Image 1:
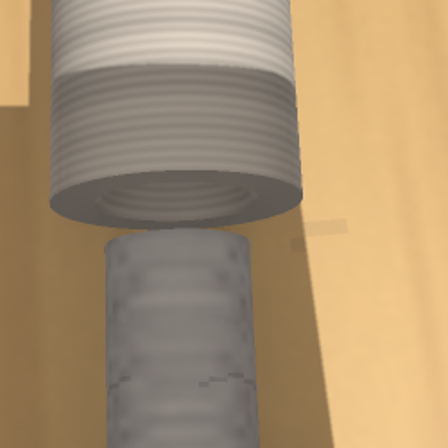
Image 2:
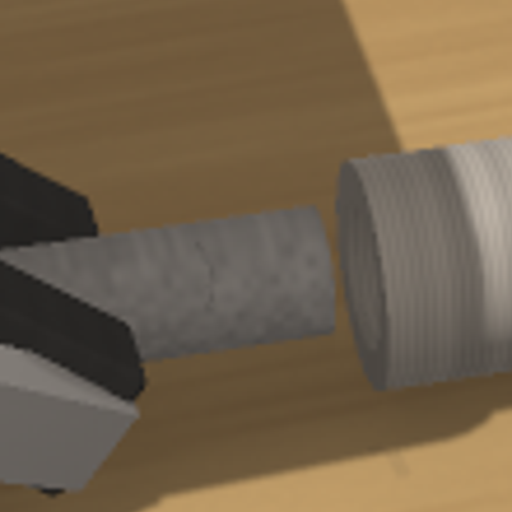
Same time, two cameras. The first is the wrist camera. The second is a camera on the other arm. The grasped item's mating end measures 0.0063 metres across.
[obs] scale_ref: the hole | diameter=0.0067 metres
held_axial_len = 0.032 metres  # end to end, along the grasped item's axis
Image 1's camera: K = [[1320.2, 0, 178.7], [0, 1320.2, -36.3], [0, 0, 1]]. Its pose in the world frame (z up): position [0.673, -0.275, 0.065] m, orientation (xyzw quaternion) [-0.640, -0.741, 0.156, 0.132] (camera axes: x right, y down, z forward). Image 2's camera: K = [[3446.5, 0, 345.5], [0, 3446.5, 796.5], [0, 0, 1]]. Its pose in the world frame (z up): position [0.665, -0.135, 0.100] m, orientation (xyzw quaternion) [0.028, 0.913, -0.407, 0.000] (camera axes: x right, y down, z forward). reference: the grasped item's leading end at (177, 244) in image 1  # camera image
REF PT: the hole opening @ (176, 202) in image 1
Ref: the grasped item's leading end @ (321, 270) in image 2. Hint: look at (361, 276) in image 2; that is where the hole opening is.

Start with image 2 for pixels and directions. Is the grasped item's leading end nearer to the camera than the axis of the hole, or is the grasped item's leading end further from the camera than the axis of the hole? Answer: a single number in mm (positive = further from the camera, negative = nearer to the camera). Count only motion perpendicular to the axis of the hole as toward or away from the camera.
-0.4

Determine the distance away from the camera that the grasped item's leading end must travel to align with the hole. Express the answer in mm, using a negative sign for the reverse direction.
0.4

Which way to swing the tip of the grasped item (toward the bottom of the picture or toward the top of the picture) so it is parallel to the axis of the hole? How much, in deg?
0.0°
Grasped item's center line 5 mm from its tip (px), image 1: (180, 363)
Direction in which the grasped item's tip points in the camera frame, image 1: [-0.03, -0.92, 0.40]
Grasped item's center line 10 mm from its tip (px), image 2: (119, 299)
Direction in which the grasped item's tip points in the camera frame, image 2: [0.97, -0.17, 0.15]
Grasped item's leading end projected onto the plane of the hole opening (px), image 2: (361, 264)
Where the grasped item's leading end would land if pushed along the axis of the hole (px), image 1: (176, 198)

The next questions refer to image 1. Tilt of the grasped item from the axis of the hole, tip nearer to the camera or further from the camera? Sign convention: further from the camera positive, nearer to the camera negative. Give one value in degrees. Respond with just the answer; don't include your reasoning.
0.0
